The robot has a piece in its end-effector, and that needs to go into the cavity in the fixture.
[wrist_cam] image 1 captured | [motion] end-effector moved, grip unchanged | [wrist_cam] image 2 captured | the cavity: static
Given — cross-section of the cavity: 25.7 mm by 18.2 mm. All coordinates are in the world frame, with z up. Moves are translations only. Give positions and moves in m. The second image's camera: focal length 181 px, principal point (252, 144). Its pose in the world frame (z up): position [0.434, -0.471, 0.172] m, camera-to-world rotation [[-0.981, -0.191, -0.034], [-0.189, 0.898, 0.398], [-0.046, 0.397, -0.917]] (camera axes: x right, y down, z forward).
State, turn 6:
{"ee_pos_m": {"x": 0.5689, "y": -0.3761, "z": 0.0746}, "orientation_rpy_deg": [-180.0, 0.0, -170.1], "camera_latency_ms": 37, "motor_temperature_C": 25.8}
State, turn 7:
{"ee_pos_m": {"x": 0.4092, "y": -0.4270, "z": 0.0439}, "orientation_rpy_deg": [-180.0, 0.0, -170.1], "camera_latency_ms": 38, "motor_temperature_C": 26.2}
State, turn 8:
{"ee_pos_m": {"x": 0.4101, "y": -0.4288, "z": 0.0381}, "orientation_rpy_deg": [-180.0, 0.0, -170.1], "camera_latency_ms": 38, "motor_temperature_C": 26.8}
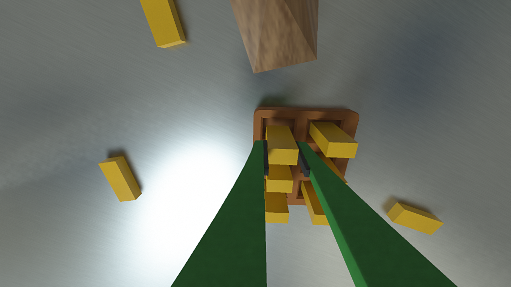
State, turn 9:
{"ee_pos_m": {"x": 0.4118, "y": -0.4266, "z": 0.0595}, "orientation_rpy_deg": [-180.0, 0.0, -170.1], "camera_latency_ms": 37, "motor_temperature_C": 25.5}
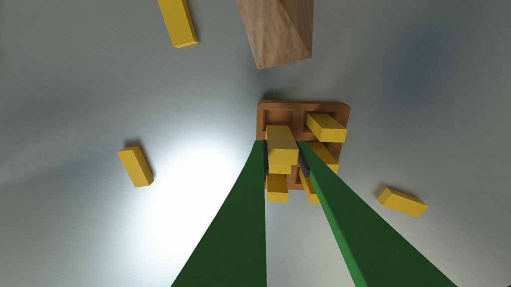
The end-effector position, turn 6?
{"x": 0.5689, "y": -0.3761, "z": 0.0746}
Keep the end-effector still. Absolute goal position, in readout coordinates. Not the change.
{"x": 0.4118, "y": -0.4266, "z": 0.0595}
